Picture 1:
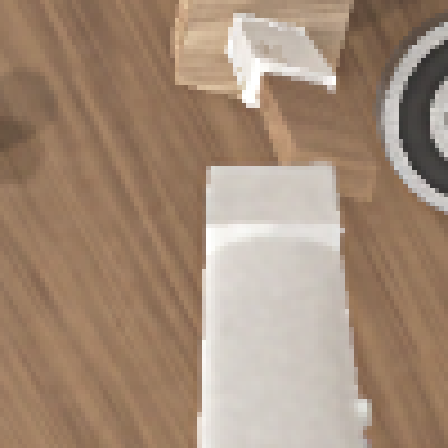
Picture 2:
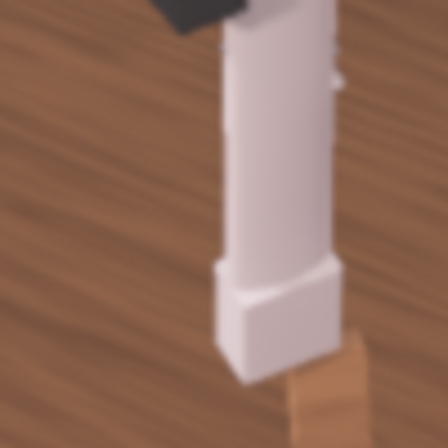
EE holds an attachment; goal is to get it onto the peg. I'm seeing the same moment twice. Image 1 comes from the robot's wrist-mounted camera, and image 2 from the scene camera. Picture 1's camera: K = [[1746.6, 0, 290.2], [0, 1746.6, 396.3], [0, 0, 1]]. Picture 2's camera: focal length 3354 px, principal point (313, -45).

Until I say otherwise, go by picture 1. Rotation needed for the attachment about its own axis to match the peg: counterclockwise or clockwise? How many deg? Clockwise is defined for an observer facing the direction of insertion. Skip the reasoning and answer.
Clockwise, 14 degrees
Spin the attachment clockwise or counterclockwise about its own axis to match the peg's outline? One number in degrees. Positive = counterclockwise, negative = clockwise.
-14
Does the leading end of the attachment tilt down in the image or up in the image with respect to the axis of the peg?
Up
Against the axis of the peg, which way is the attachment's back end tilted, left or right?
Left
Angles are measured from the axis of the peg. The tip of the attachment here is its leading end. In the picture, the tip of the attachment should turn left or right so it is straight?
left
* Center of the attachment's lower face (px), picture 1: (271, 198)
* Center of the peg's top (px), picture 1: (334, 176)
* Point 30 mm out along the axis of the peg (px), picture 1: (363, 235)
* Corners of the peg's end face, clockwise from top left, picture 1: (303, 160), (369, 174), (364, 192), (298, 178)
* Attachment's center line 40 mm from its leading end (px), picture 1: (279, 381)
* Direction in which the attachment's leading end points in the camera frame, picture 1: [-0.03, -0.52, 0.86]
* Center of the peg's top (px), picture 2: (324, 338)
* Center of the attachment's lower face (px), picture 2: (278, 344)
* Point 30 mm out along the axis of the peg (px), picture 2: (312, 149)
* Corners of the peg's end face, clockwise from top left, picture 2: (294, 339), (351, 328), (355, 338), (297, 349)
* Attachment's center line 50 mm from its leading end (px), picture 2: (279, 74)
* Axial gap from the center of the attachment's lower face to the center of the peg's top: 3.1 mm
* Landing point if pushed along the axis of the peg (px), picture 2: (280, 363)
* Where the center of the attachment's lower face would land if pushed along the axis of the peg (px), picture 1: (269, 192)
